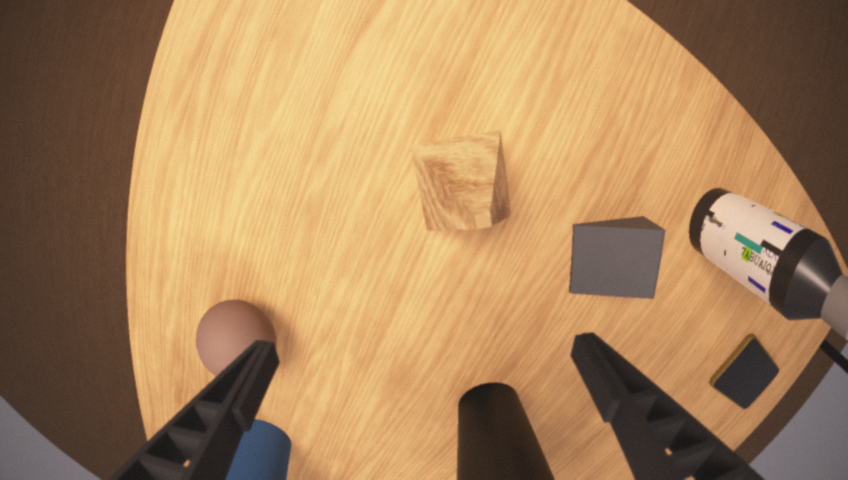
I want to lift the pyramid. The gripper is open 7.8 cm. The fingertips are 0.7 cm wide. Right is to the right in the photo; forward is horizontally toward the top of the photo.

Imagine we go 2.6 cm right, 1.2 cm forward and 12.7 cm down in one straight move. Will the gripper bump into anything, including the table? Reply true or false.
false
